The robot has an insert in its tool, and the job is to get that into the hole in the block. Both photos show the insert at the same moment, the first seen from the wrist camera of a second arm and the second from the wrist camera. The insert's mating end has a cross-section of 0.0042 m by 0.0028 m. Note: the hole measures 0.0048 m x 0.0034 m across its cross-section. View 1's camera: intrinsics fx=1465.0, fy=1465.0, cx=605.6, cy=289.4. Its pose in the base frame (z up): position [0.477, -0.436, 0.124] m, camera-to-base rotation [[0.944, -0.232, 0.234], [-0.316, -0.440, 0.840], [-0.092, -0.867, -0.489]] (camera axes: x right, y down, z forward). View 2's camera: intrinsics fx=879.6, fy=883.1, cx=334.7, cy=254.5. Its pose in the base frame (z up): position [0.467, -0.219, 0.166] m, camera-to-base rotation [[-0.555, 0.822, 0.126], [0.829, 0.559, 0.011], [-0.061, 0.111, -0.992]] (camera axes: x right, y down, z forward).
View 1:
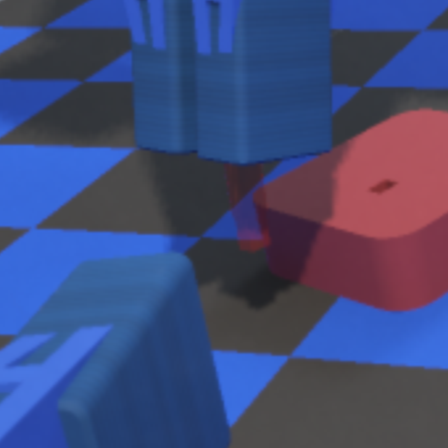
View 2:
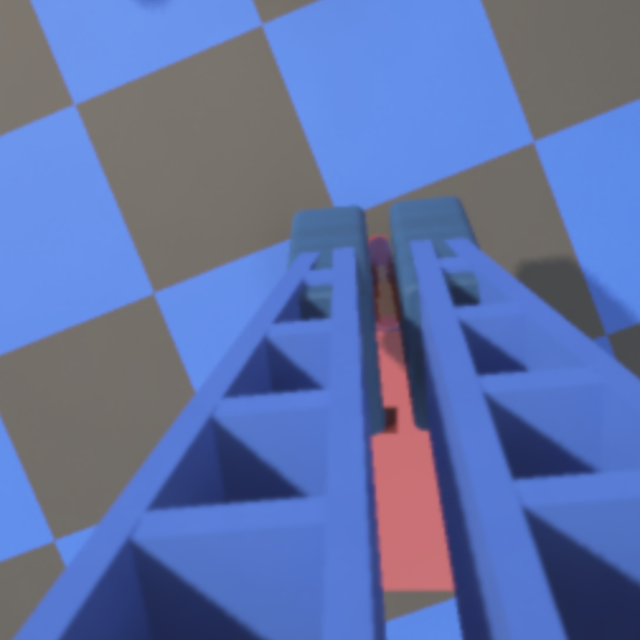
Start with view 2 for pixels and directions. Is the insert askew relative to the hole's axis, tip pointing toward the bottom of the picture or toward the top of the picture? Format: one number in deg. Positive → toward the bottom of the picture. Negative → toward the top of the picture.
-7.3

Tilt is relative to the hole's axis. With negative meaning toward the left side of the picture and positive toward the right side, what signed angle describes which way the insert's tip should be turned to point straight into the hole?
+2.7°

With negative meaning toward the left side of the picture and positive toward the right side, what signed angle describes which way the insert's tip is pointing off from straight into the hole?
-2.7°

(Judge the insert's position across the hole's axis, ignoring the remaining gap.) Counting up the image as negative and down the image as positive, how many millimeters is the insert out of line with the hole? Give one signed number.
-30.8 mm
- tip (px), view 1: (255, 247)
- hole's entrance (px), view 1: (382, 186)
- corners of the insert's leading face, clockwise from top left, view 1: (239, 250), (258, 241), (270, 244), (252, 252)
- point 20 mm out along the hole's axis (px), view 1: (363, 82)
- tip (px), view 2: (378, 247)
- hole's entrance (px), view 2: (388, 420)
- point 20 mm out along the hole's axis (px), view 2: (388, 459)
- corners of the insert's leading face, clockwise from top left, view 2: (369, 236), (385, 234), (387, 259), (371, 260)
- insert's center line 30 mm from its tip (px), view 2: (386, 298)
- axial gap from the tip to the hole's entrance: 2.6 mm
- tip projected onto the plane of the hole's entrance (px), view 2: (378, 246)
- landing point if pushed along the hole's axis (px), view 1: (258, 260)

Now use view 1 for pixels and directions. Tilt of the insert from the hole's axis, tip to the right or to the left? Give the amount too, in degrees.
left, 4.1°
